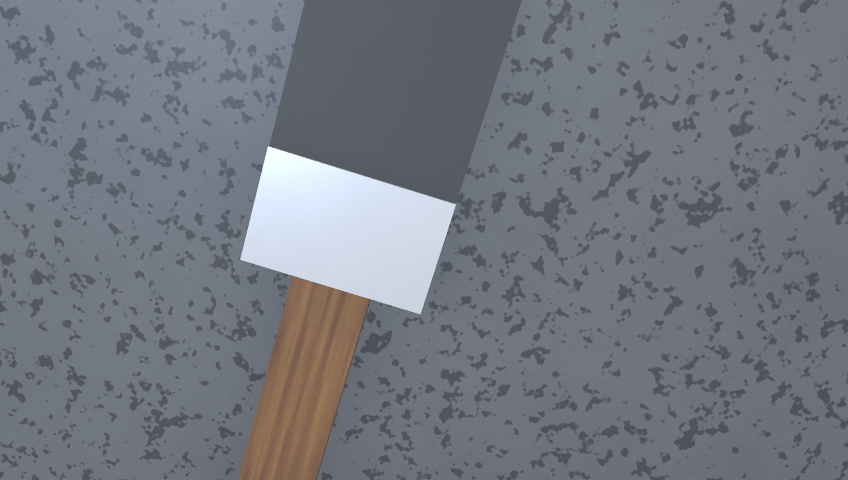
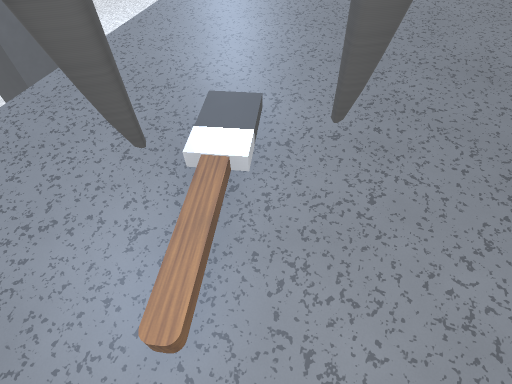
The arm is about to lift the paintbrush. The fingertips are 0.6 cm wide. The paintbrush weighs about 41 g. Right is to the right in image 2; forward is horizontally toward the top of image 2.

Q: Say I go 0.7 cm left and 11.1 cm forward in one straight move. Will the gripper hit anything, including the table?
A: No
